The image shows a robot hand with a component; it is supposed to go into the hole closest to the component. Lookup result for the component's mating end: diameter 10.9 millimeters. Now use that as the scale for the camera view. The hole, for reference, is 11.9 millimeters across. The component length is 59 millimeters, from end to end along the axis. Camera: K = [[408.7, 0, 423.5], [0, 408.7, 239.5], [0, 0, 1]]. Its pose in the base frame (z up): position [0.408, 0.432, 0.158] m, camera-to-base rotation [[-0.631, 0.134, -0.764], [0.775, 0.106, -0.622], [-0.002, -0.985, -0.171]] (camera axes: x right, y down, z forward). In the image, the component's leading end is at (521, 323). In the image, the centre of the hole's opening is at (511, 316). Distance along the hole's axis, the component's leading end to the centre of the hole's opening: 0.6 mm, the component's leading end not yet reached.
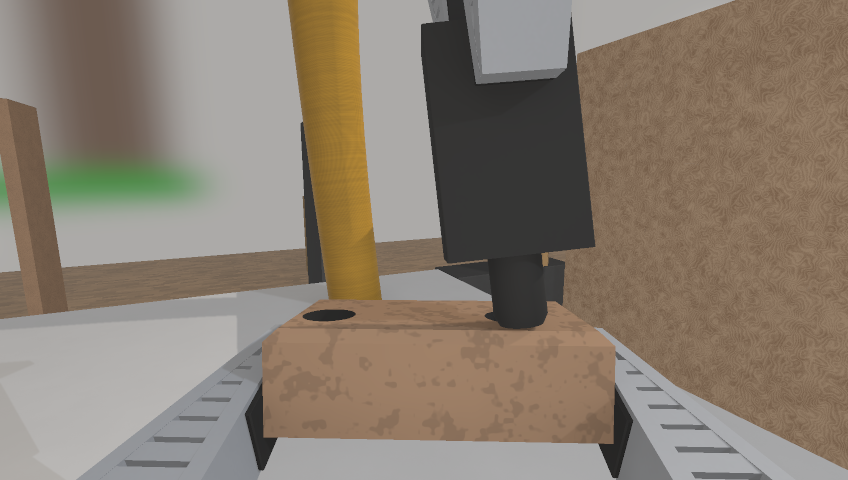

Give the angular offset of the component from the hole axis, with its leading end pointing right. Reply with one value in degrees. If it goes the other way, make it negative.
7
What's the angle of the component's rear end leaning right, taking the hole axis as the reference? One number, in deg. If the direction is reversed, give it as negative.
-7
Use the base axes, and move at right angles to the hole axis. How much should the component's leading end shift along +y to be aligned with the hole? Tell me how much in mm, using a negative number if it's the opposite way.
-5.4
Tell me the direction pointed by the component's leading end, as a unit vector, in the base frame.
[0.04, 0.18, -0.98]
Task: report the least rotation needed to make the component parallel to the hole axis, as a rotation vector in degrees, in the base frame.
[-6, -3, -1]
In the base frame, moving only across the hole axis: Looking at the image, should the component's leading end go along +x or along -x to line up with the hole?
-x
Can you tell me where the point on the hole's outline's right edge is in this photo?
(538, 318)
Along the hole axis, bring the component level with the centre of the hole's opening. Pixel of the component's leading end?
(521, 326)
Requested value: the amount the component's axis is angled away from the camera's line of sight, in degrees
76
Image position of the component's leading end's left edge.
(499, 324)
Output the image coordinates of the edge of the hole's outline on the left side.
(484, 315)
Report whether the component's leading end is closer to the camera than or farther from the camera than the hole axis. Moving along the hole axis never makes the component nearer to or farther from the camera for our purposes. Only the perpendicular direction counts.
closer
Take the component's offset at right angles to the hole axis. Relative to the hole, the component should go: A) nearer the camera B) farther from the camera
B
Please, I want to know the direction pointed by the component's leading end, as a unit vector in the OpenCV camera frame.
[0.11, 0.99, 0.02]
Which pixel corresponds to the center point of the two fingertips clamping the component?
(502, 96)
